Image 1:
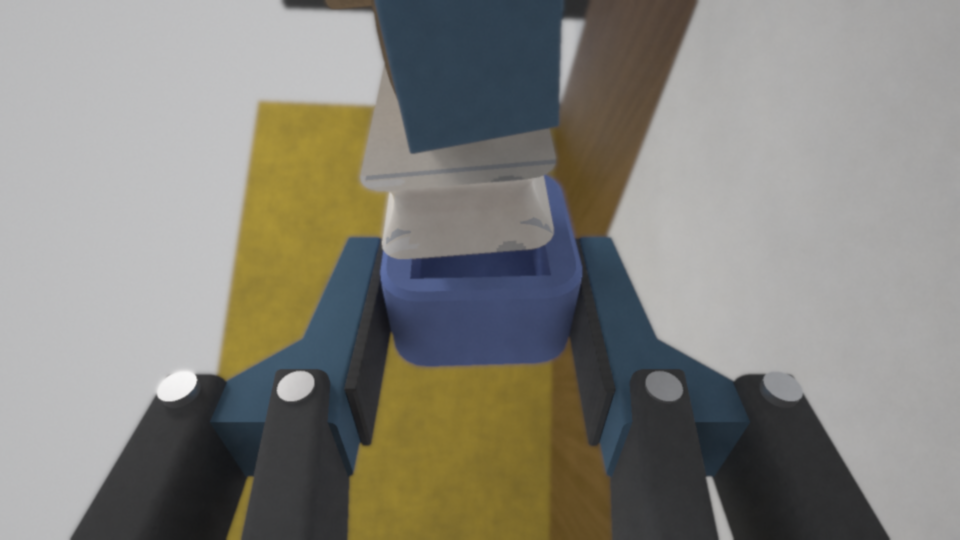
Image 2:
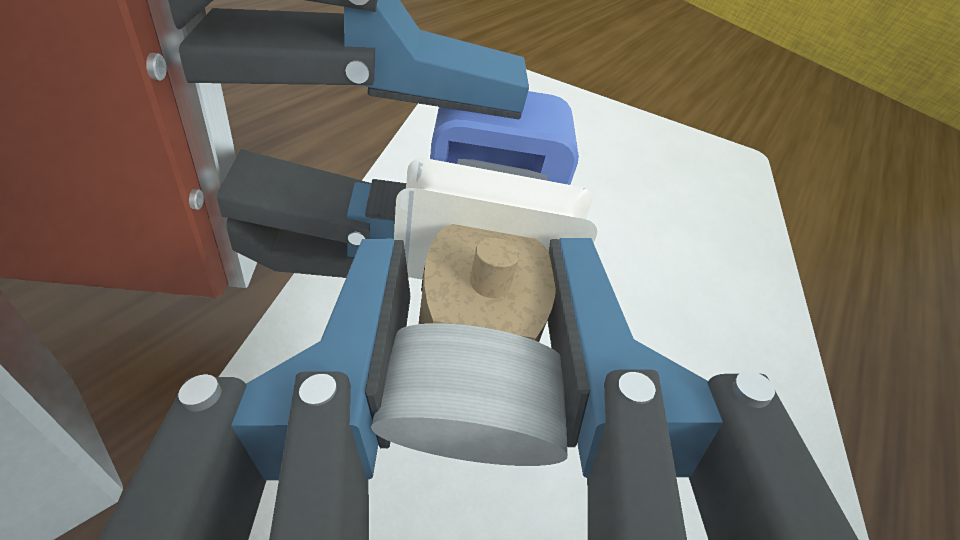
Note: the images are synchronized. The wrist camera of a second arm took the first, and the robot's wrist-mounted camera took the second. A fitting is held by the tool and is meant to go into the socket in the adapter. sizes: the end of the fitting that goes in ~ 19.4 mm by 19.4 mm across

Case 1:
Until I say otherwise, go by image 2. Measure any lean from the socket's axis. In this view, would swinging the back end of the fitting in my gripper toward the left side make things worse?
Yes
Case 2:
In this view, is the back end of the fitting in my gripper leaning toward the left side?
Yes
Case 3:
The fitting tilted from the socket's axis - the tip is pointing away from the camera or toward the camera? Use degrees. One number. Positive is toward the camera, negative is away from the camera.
-5
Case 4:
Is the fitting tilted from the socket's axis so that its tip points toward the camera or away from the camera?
Away
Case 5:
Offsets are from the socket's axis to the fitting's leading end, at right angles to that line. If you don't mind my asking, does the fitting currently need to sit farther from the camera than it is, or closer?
farther
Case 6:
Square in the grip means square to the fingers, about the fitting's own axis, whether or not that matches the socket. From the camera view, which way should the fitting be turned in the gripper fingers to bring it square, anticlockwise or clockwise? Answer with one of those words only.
anticlockwise
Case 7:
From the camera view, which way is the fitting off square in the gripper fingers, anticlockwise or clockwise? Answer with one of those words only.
clockwise
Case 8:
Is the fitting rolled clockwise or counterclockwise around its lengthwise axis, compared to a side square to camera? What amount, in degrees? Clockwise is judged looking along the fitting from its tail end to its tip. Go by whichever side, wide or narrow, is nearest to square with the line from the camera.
Clockwise, 5°
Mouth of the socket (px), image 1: x=478, y=230
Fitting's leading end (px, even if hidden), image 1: x=473, y=220
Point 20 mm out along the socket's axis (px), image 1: x=478, y=125
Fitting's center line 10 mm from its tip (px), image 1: x=467, y=173
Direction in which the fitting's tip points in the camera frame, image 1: [0.08, 0.66, 0.74]
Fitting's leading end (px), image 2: x=496, y=188
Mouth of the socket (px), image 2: x=489, y=187
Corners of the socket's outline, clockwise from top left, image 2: x=448, y=140, x=545, y=155, x=525, y=227, x=439, y=215
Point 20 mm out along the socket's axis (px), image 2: x=485, y=245
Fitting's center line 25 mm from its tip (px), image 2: x=489, y=255
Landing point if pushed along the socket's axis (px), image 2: x=496, y=185
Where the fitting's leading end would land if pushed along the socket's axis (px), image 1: x=473, y=224
